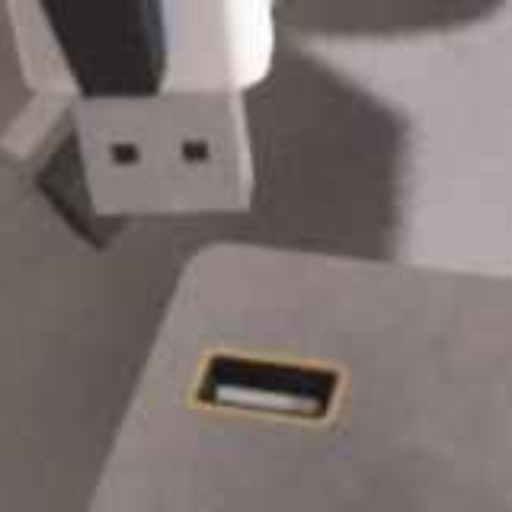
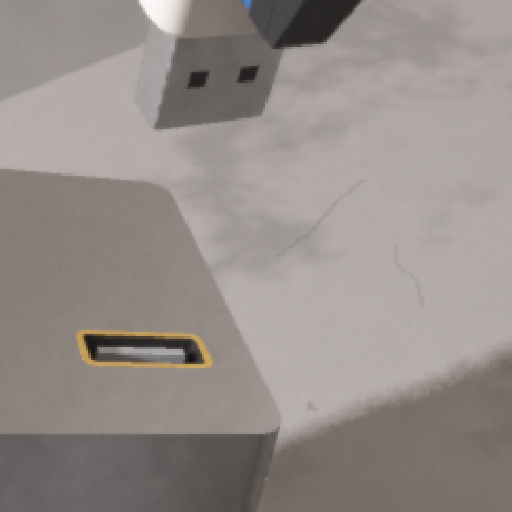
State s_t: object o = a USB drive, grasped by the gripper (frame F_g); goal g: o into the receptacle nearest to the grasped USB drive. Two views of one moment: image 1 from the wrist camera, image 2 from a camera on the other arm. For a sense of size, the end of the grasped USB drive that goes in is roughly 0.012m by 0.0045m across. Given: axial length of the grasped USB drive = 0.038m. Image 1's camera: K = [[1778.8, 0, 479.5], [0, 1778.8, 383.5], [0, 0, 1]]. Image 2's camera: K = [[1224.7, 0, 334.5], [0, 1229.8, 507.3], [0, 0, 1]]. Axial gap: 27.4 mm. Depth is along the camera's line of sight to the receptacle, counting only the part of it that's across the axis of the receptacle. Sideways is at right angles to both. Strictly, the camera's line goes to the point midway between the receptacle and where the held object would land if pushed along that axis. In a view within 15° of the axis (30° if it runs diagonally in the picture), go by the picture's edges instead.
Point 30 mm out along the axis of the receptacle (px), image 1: (173, 180)
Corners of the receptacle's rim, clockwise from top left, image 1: (211, 353), (341, 372), (324, 420), (193, 401)

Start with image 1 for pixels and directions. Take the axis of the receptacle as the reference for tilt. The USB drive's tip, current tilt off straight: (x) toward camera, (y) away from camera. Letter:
x

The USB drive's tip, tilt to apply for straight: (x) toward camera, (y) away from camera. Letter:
y
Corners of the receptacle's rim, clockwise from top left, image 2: (82, 334), (195, 338), (206, 364), (91, 361)
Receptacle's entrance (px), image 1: (267, 386)
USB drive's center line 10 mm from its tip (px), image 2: (223, 20)
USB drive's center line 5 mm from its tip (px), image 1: (165, 144)
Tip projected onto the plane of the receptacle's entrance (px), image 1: (259, 383)
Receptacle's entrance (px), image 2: (144, 349)
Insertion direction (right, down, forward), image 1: [0.14, 0.53, 0.84]
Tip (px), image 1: (174, 198)

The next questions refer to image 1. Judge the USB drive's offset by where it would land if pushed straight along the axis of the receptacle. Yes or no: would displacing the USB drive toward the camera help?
Yes

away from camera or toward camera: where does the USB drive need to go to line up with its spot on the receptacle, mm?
toward camera, 0.7 mm
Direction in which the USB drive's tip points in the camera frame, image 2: [-0.31, 0.53, 0.79]

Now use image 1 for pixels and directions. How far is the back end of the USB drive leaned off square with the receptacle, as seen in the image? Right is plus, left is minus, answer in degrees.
12.2°

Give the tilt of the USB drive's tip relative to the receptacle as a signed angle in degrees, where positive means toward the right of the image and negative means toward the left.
-12.2°
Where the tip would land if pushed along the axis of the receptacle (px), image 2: (152, 351)
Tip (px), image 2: (198, 108)

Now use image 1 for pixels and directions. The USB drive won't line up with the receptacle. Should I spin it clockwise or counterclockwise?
Spin it 15.9° clockwise.

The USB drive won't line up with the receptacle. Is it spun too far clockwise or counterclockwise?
It's spun 15.9° too far counterclockwise.
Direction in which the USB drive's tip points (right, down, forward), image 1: [0.03, 0.75, 0.66]
